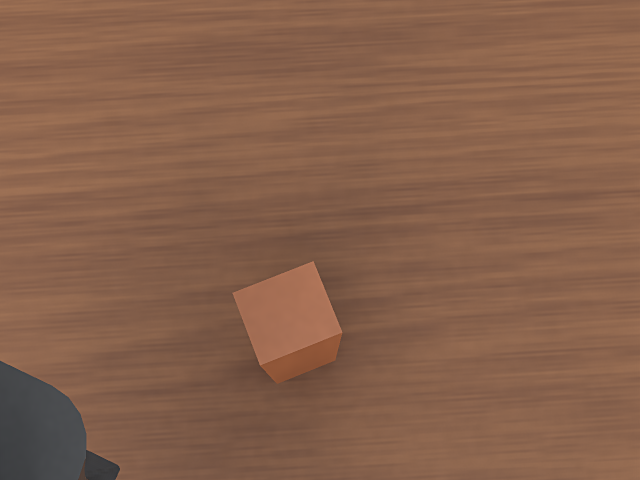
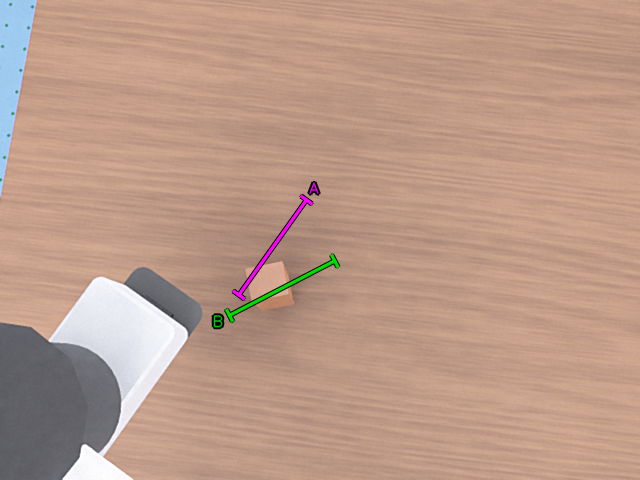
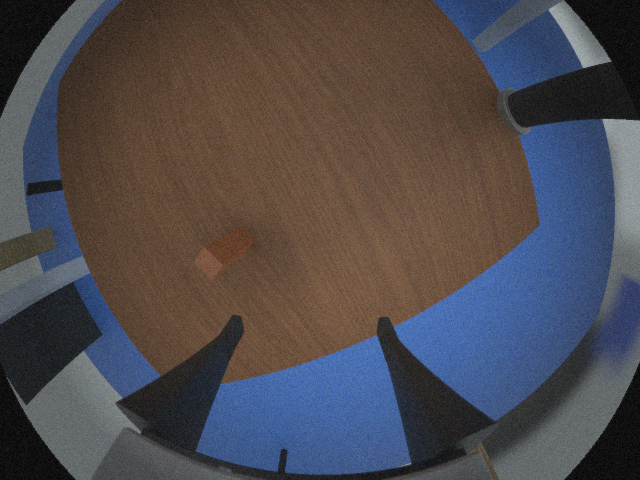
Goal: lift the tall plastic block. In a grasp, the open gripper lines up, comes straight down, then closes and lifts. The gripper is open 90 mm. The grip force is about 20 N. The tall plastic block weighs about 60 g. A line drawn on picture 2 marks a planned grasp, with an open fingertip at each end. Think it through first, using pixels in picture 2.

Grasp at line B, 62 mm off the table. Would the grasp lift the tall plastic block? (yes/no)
Open fingertips: [229, 315] and [334, 260]
Way in: clear.
The fingers overlap it by 43 mm from their tips.
Width at the pads: 31 mm
Once gripped, the pads press on it head-on.
Weight: about 60 g
Center of mass: [271, 288], 6 mm horizontally from the middle of where it's gripped
The pads can hold that.
Answer: yes
